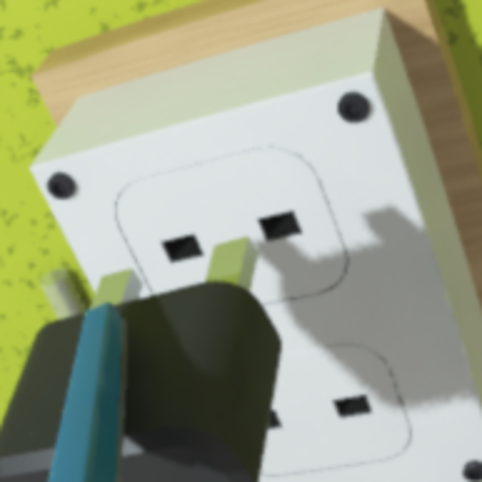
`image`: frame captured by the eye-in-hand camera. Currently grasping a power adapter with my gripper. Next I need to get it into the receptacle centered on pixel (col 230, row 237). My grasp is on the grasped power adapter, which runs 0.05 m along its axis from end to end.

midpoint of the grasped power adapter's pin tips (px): (178, 263)
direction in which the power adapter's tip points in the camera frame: [0.21, -0.68, 0.70]
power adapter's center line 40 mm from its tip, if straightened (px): (113, 421)
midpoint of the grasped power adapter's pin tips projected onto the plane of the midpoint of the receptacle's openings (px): (221, 157)

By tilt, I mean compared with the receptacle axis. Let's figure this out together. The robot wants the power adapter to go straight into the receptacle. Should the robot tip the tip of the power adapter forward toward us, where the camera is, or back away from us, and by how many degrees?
Back away from us, 5.6 degrees.

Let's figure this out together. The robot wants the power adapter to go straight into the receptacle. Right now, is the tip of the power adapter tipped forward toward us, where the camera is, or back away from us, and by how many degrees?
Forward toward us, 5.6 degrees.

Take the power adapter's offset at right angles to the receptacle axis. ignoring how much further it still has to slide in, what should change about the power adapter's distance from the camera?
make it farther

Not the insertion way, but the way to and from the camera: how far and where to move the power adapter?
17 mm farther from the camera

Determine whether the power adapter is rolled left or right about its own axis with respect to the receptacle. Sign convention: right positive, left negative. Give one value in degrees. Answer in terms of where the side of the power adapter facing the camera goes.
-3.0

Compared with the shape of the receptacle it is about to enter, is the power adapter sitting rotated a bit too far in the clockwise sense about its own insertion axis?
No

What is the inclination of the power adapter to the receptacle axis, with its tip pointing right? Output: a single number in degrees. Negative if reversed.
-4.0

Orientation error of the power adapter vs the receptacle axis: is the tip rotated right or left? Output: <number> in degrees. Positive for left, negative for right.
4.0
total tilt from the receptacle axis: 6.9 degrees
